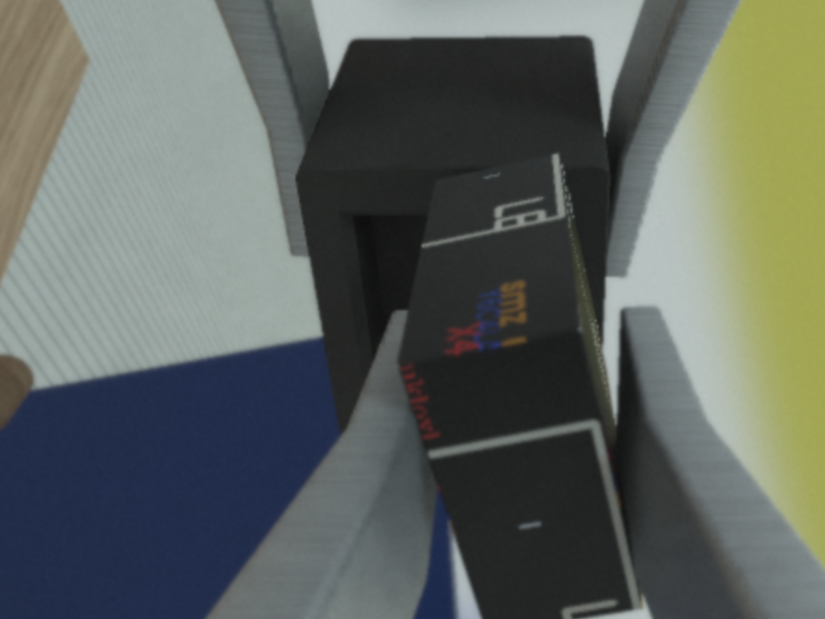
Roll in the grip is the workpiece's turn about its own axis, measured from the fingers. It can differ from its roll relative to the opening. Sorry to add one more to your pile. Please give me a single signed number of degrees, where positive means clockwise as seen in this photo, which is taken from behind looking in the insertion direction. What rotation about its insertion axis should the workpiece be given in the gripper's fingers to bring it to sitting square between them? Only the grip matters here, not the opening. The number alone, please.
12

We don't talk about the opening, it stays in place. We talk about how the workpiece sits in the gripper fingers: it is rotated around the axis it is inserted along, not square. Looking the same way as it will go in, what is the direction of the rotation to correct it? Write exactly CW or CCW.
CW

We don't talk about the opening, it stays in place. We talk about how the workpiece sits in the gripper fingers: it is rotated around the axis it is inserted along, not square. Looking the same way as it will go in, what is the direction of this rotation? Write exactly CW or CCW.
CCW

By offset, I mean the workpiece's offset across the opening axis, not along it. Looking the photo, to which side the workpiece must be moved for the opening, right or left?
Left

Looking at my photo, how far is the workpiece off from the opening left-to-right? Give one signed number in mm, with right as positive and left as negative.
+15.6 mm

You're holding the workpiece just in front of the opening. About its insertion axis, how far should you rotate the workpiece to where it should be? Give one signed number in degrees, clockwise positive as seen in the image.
+12°

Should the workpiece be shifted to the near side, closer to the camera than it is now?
No

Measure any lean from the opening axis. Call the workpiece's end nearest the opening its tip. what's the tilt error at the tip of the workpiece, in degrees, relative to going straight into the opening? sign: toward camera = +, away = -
-9°

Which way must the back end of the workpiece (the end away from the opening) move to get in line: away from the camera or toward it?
Away from the camera

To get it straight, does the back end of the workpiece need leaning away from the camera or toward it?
Away from the camera
